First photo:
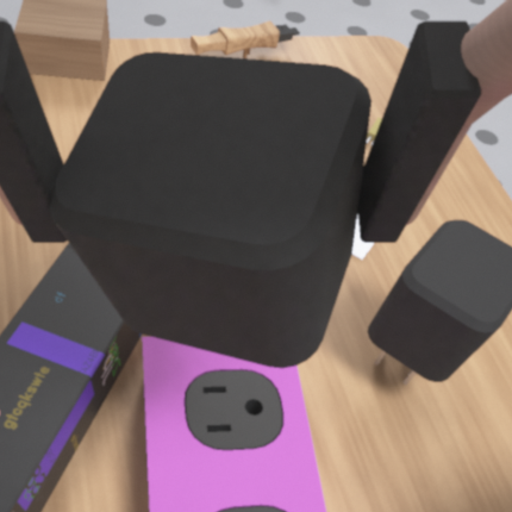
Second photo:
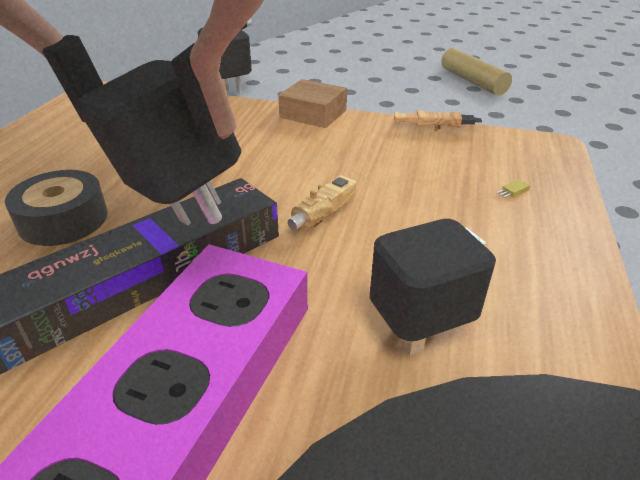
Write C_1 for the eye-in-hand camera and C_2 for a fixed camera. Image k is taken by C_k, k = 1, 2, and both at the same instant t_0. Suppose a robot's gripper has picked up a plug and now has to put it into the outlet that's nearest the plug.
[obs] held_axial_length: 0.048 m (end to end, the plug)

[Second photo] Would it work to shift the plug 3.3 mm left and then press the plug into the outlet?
No. That move goes the wrong way. Tilt the plug's upper end 17 degrees right and 6 degrees closer to the camera, pivoting on its tip. Turn it 27 degrees counterclockwise, as seen from its upper end. Shift the plug 3.3 mm right. Then slide it straight in.
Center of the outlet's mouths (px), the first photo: [234, 407]
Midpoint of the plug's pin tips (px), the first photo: [247, 329]
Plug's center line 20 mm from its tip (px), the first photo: [233, 274]
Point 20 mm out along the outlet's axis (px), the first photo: [245, 370]
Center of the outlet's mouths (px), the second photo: [229, 298]
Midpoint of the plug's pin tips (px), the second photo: [207, 216]
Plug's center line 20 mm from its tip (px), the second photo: [180, 165]
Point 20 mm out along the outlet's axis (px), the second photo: [223, 258]
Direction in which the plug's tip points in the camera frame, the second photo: [0.30, 0.76, 0.57]
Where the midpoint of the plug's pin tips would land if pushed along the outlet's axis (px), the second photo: [221, 299]
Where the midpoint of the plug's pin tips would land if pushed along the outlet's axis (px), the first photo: [225, 413]
